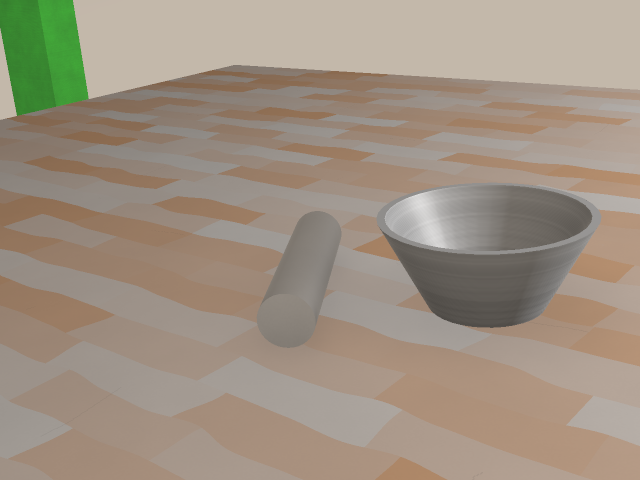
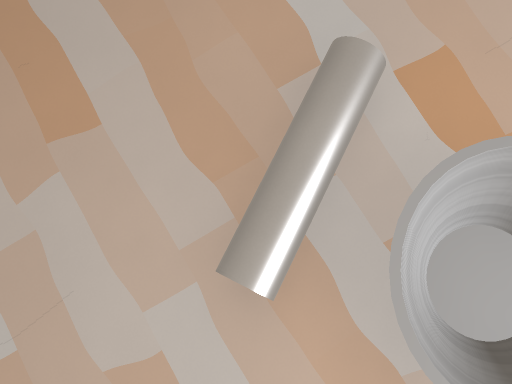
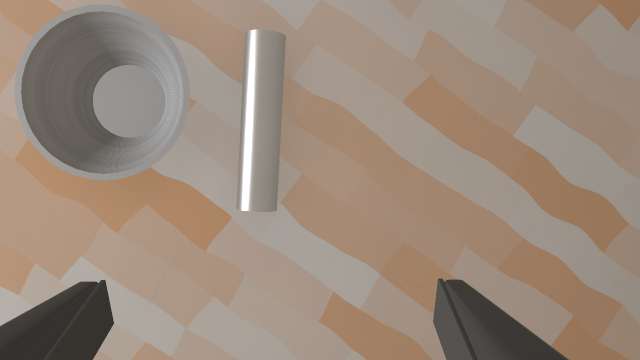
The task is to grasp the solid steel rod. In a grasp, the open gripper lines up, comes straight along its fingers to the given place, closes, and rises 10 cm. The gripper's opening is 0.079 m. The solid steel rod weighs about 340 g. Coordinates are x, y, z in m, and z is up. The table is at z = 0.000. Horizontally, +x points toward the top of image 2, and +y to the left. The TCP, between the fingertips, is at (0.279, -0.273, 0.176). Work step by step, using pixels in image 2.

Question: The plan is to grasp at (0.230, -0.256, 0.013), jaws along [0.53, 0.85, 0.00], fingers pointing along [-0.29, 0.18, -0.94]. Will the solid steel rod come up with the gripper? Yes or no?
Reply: Open fingertips: (179, 86) and (354, 191)
Their height above the table: 0.013 m
Way in: clear.
The fingers overlap it by 0.013 m from their tips.
Width at the pads: 0.023 m
Once gripped, the pads press on it about 5° from head-on.
Weight: about 340 g
Center of mass: (304, 164)
The pads can hold that.
Answer: Yes
